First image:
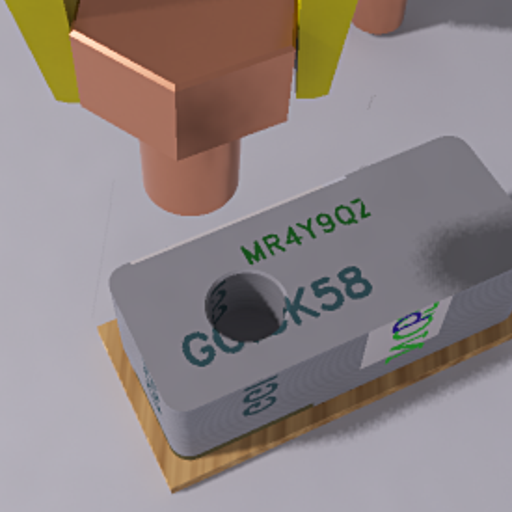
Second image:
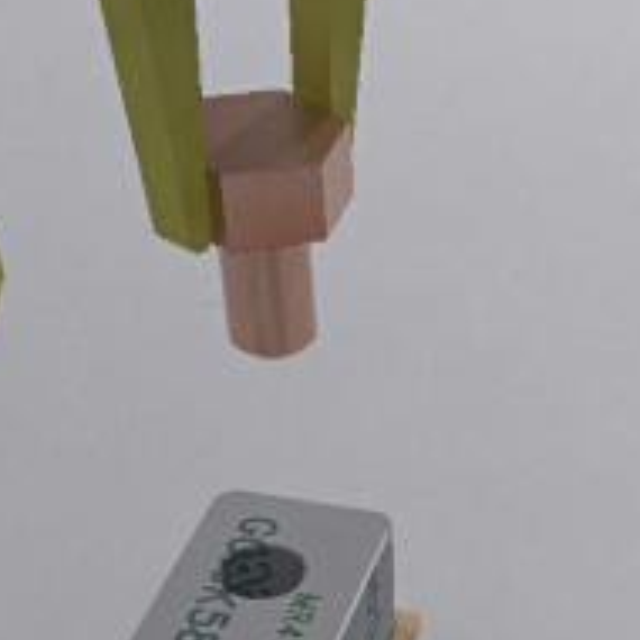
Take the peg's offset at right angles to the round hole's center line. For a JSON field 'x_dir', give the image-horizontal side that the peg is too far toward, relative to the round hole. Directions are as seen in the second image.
right
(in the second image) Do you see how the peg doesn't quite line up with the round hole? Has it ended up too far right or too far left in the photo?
It's ended up too far right.
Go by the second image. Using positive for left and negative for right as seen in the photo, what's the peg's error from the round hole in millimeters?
-4.9 mm
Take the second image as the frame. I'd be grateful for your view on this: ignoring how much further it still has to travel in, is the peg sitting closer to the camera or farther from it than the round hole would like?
farther
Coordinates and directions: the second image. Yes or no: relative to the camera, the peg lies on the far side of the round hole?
Yes
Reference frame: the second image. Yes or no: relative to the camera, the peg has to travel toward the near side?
Yes
